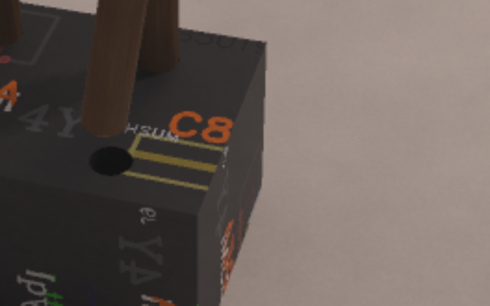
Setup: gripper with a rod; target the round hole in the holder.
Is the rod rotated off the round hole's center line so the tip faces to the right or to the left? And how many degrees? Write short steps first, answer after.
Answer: Tip at (102, 125)
20 mm back along its center line: (117, 34)
If it were straight, that would be at (99, 35)
The difference has a component of 18.3 px to the right
At about 5.91 px/mm, that's 18.3 / 5.91 = 3.1 mm
Its top leans asin(3.1 / 20) = 9° that way, so its tip points to the left
Answer: 9° left

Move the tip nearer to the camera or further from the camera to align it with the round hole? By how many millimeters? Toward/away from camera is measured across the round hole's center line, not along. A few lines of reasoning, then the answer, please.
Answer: Tip at (102, 125), round hole at (111, 161)
Gap along the axis ≈ 20.5 mm
Pushed straight in, it lands at (106, 210)
Its miss has a component of 49.5 px nearer to the camera
Scale that way ≈ 3.59 px/mm
Offset = 49.5 / 3.59 = 13.8 mm
Answer: 13.8 mm further

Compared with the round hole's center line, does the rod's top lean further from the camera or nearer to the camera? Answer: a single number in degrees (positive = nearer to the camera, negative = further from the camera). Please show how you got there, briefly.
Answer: If it were straight, the rod would be seen about 50° from end-on
It's seen about 51° from end-on
Its top leans 51 - 50 = 1° further from the camera, so its tip points nearer to the camera
Answer: -1
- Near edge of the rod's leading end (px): (103, 136)
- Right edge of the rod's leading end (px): (120, 127)
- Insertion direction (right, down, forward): [0.06, 0.79, 0.60]
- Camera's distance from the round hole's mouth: 32.1 cm
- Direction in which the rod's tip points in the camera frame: [-0.09, 0.80, 0.59]
